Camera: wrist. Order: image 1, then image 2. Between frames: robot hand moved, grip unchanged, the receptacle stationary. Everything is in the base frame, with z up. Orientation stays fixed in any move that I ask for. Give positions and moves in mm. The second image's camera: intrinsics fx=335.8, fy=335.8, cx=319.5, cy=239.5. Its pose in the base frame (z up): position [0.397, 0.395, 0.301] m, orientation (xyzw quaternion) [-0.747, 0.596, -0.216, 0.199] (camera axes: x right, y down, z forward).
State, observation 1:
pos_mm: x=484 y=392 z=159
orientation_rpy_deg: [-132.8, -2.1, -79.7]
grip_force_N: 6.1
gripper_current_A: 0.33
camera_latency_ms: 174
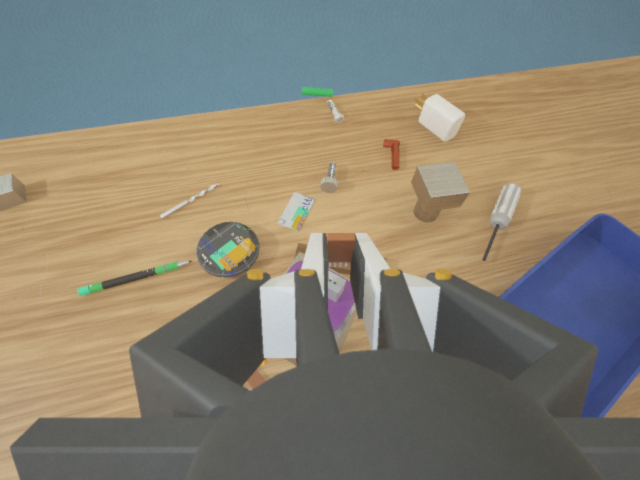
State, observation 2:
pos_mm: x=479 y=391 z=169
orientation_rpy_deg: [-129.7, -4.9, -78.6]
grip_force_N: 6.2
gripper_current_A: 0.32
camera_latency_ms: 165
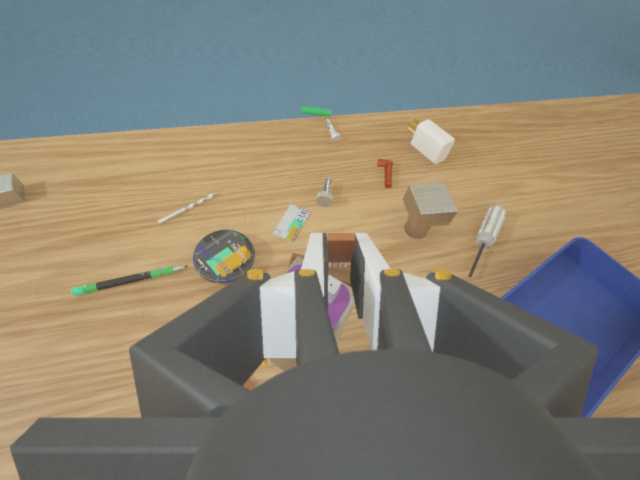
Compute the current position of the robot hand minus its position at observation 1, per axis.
x=-5 y=-1 z=10
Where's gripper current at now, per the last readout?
0.32 A
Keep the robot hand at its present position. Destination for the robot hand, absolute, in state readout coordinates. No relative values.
x=479 y=391 z=169
